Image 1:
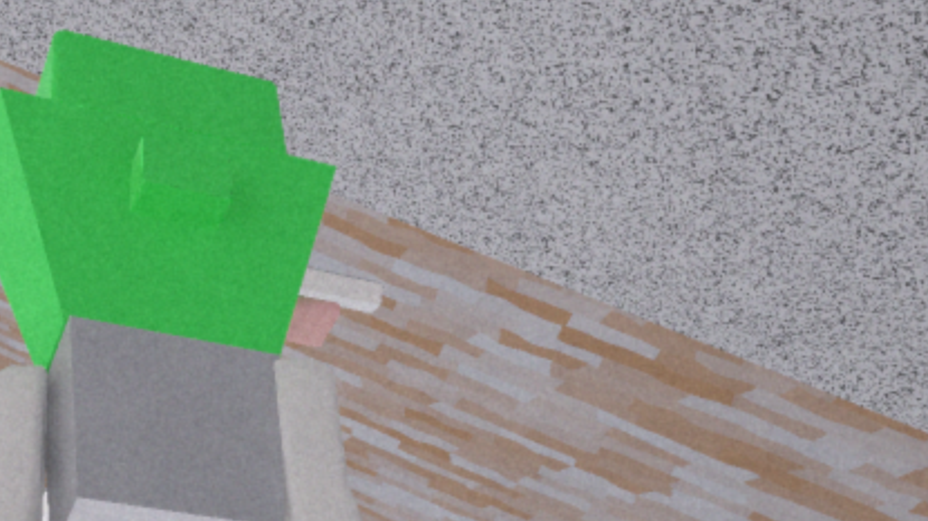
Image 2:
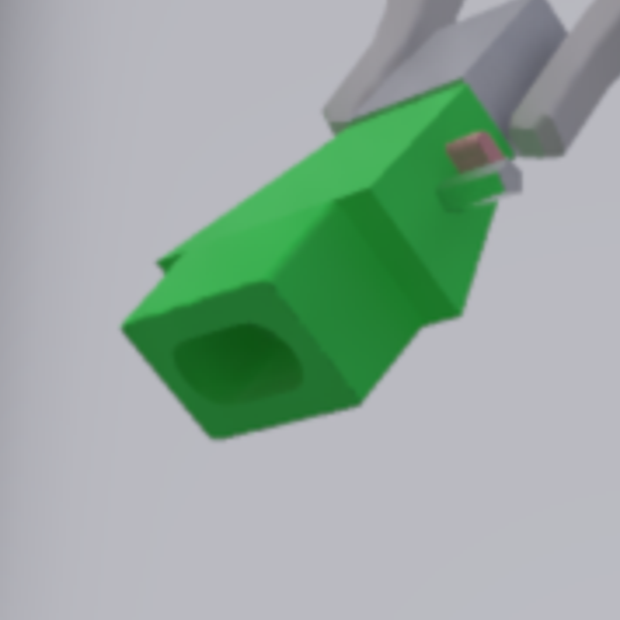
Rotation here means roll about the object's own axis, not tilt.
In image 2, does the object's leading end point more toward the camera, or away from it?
Toward
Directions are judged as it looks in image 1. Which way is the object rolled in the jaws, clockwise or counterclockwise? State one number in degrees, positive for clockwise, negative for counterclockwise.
18
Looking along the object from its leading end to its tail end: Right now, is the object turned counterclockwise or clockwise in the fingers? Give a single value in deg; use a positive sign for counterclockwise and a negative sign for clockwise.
18
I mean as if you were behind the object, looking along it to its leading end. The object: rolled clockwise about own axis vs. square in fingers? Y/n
Yes
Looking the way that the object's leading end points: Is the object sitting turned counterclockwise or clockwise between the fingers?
Clockwise
